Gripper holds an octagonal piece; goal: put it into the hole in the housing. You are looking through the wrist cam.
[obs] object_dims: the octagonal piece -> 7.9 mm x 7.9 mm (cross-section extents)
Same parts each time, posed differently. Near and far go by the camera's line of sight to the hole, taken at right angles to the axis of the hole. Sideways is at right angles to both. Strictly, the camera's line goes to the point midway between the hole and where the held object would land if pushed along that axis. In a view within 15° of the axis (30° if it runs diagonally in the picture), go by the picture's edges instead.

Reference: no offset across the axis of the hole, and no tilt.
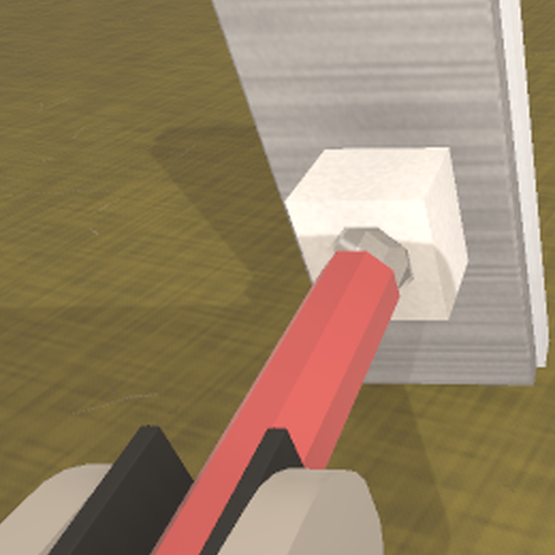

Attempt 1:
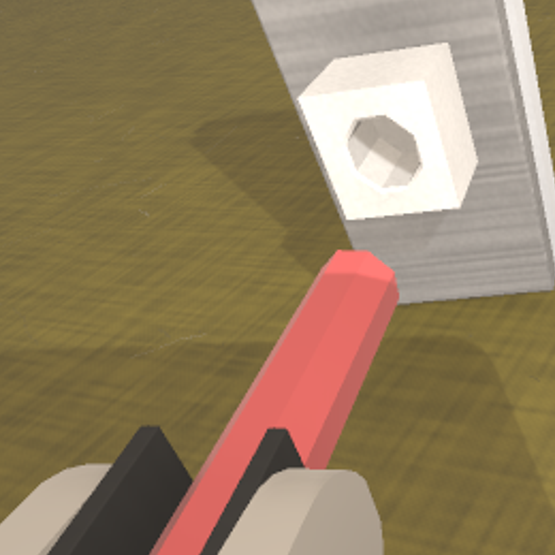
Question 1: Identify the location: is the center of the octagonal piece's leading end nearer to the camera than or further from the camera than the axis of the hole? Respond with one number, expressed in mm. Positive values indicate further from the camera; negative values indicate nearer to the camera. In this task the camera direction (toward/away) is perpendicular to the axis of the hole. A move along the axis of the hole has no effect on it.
4.9
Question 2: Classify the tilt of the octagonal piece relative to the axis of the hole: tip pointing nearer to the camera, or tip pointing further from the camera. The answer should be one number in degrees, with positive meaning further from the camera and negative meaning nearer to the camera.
0.0
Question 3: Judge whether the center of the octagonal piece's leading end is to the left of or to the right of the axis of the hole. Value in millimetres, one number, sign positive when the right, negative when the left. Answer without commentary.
4.6

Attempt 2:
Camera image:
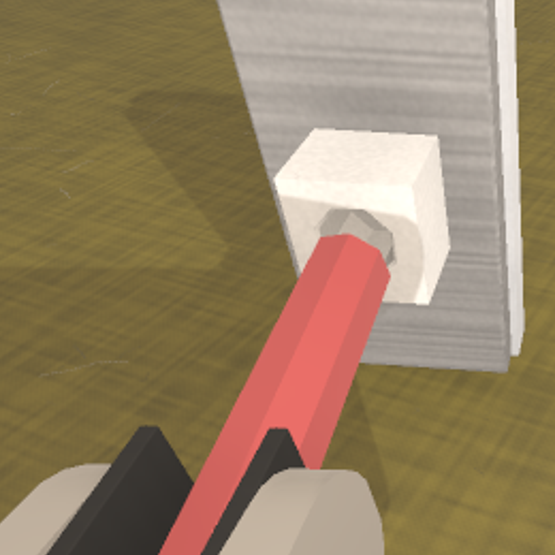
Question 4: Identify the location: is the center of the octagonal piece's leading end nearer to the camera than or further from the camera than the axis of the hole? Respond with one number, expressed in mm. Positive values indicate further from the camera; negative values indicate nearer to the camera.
-2.2
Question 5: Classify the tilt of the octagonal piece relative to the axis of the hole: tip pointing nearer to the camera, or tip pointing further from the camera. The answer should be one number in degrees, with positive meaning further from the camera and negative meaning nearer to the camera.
-2.2
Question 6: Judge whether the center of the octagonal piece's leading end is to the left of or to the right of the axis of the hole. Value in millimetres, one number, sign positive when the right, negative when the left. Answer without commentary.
0.6

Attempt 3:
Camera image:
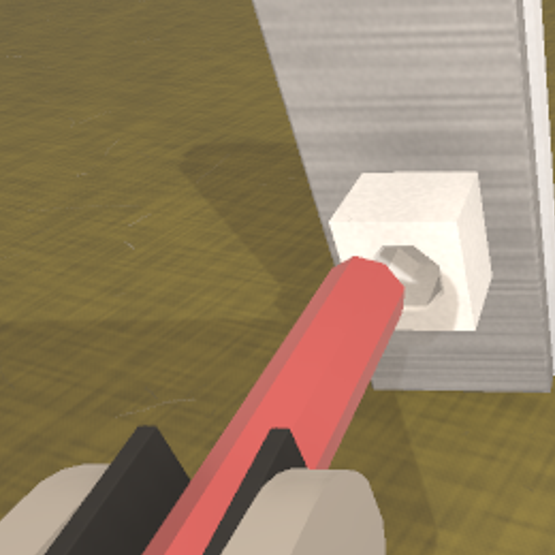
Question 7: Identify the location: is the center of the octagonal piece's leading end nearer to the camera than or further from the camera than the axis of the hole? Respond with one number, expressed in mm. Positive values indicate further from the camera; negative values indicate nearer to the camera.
-2.5
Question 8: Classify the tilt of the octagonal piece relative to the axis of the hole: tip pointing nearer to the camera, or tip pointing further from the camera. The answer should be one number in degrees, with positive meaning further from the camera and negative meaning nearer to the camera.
0.5
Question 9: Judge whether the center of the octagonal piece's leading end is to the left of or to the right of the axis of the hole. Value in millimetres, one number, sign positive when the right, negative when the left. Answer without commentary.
-3.1
